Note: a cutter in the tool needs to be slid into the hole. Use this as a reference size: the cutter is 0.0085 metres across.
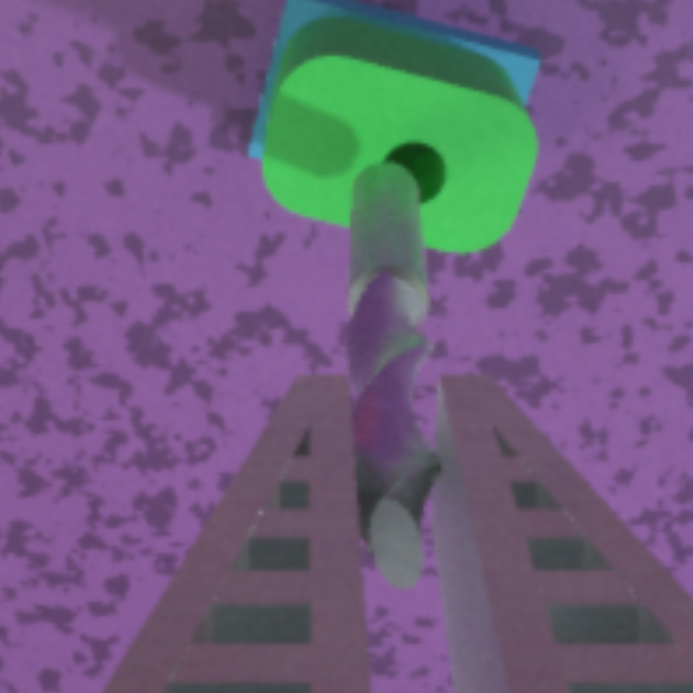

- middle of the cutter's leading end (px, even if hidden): x=384, y=191
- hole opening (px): x=413, y=174
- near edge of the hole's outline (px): x=408, y=142
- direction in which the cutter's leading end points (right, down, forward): [0.04, -0.46, 0.89]
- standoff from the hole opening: 8.3 mm
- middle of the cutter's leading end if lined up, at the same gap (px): x=416, y=196
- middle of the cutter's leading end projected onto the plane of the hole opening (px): x=382, y=169
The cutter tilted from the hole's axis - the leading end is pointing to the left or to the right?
right
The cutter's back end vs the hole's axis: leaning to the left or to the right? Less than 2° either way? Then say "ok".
ok
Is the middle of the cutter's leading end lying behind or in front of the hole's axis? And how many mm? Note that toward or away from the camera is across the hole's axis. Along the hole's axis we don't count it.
in front, 1.3 mm
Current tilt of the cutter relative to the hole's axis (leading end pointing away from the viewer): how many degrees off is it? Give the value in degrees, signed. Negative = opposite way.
0
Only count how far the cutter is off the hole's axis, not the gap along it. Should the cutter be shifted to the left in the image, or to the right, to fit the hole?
It should be shifted to the right.
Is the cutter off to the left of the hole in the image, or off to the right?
It's off to the left.
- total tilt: 2°
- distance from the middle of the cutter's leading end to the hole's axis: 4.2 mm
